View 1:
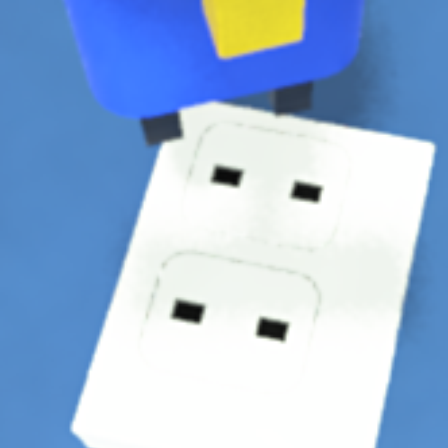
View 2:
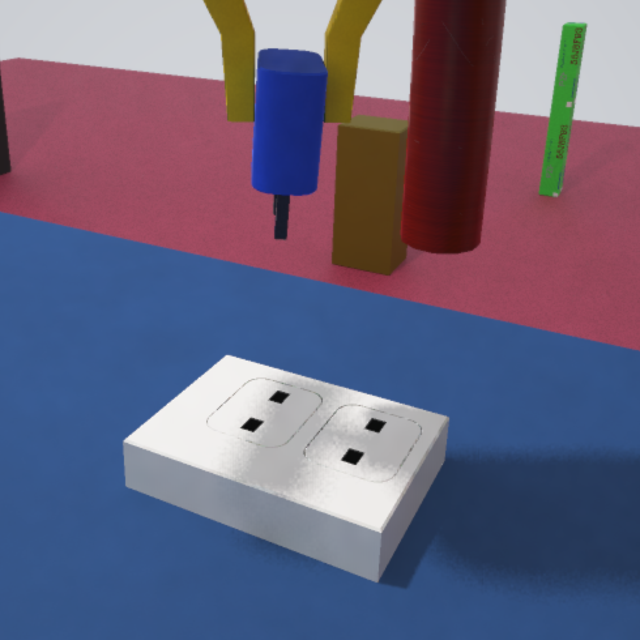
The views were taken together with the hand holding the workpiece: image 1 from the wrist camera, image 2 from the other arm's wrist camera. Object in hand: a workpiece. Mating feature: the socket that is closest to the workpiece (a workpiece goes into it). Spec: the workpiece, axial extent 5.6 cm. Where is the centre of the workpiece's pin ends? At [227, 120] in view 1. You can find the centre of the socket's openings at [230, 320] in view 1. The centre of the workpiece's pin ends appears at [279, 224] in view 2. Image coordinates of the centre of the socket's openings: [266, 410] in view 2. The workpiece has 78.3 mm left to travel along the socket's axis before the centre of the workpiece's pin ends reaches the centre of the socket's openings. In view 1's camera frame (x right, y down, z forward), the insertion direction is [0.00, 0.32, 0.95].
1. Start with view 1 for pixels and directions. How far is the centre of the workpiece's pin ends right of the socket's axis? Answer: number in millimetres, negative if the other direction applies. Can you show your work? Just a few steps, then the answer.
Lower end at [227, 120], socket at [230, 320]
Gap along the axis ≈ 78.3 mm
Pushed straight in, it lands at [248, 302]
Its miss has a component of 21.1 px right
Scale that way ≈ 3.92 px/mm
Offset = 21.1 / 3.92 = 5.4 mm
Answer: 5.4

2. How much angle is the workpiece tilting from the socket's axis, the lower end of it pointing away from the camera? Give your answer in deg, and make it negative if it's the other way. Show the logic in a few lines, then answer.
If it were straight, the workpiece would be seen about 35° from end-on
It's seen about 38° from end-on
Its tail end leans 38 - 35 = 3° farther from the camera, so its lower end points closer to the camera
Answer: -3

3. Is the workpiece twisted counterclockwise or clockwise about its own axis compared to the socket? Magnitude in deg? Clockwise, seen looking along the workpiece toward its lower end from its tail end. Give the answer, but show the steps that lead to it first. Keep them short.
Across its lower end, its midline runs from [144, 139] to [307, 102]
Matched to the socket, that would run from [146, 104] to [309, 136]
So it's rolled about 29° counterclockwise
Answer: Counterclockwise, 29 degrees

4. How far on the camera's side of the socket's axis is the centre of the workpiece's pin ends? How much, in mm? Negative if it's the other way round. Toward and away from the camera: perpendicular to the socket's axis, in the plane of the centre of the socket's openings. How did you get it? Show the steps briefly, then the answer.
View 1: lower end at [227, 120], socket at [230, 320]
View 2: lower end at [279, 224], socket at [266, 410]
Let g be the gap along the axis, d the offset away from view 1's camera, and s the offset to the right in view 1
s ≈ 5.4 mm
In view 1 it looks 33.4 mm out along the axis: 0.38 g + 0.93 d - 0.03 s = 33.4
In view 2 it looks 62.6 mm out along the axis: 0.84 g - 0.06 d - 0.54 s = 62.6
Solving: g = 78.3 mm, d = 4.1 mm
Answer: -4.1

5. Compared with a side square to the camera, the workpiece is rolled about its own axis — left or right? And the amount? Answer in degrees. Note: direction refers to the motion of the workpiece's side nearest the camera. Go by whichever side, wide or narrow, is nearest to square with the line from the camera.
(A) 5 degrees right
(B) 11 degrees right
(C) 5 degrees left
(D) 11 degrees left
B

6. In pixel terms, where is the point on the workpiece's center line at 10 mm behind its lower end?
[223, 79]

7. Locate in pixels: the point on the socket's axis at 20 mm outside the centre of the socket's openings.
[224, 288]

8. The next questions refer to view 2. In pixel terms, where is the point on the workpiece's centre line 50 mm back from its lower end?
[290, 78]

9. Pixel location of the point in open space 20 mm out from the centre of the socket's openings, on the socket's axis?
[266, 364]

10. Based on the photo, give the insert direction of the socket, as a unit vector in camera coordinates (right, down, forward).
[-0.02, 0.93, 0.37]

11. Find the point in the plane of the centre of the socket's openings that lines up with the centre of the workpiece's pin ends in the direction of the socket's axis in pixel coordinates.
[275, 419]

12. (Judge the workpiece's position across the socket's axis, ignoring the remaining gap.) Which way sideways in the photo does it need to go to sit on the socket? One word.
left

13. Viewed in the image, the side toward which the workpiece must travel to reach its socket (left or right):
Left

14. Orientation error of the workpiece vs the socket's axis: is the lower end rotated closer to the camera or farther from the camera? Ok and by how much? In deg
Farther, 2 degrees

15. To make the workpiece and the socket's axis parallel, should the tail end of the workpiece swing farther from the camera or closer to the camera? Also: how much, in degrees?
Farther, 2 degrees
